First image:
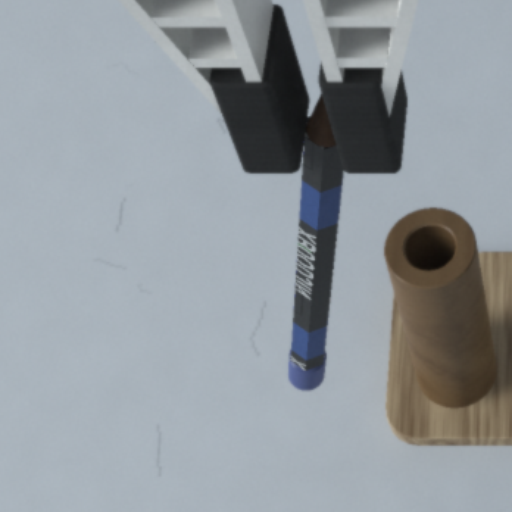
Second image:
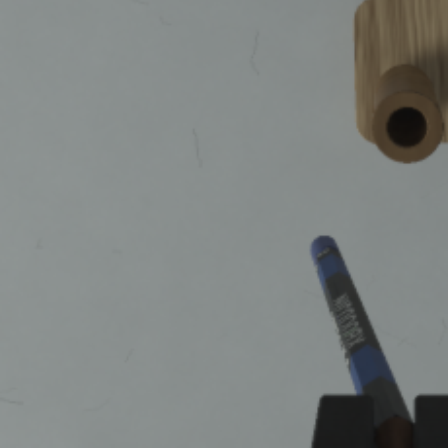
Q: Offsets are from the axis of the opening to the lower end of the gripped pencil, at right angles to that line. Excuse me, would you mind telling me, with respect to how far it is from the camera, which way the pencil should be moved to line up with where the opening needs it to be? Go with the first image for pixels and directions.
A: Farther from the camera
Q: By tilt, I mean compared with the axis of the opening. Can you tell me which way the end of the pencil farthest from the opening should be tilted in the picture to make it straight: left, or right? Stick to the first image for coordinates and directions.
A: Left
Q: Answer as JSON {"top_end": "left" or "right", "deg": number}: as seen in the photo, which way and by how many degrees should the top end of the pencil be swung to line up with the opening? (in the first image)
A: {"top_end": "left", "deg": 11}
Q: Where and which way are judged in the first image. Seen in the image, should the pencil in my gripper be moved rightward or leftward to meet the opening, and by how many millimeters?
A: Rightward, 34 mm
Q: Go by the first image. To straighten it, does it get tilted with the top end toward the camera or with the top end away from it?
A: Top away
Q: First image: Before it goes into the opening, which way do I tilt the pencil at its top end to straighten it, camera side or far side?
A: Far side
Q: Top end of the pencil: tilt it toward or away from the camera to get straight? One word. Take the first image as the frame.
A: away
